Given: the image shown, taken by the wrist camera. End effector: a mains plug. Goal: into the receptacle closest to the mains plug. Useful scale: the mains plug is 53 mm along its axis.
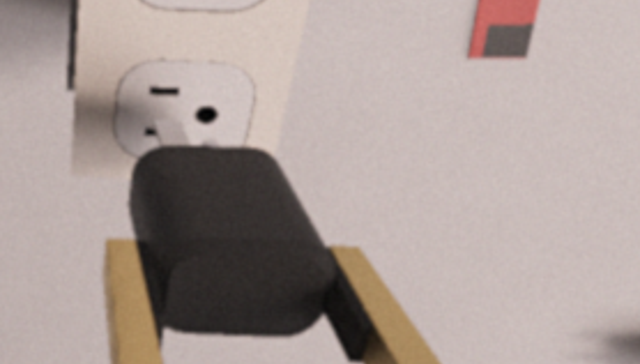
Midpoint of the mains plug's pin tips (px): [185, 145]
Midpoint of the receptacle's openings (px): [182, 113]
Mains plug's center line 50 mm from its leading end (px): [239, 284]
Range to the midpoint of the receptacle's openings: 20.7 cm
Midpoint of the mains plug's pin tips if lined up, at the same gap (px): [186, 140]
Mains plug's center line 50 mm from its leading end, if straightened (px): [207, 301]
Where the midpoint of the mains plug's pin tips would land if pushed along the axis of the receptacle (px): [181, 118]
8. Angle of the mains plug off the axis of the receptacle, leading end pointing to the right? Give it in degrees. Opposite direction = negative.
-7
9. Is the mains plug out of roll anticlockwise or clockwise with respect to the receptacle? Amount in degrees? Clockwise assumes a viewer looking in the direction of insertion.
Clockwise, 1 degree
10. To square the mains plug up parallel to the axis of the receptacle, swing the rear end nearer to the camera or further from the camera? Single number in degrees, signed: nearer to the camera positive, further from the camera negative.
-4
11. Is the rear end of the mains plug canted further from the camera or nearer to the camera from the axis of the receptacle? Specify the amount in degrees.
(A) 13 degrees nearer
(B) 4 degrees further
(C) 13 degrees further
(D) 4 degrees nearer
D
